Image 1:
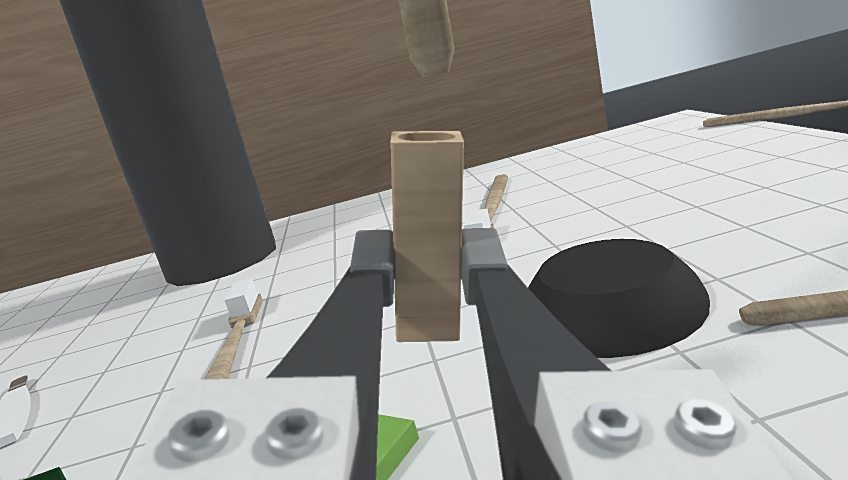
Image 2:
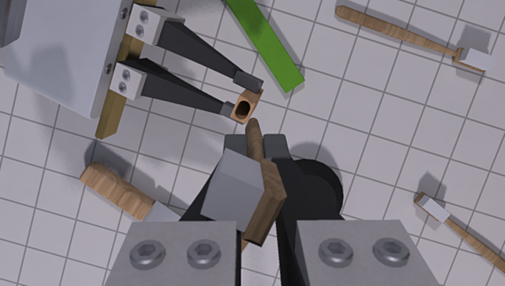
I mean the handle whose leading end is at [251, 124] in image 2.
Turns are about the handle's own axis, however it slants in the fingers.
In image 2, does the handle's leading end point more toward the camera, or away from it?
Away
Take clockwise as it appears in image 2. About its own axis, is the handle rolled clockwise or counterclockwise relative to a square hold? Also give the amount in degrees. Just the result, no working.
Clockwise, 24.7°
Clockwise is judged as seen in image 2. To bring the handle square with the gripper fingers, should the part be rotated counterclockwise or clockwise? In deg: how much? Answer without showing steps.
Counterclockwise, 24.7°
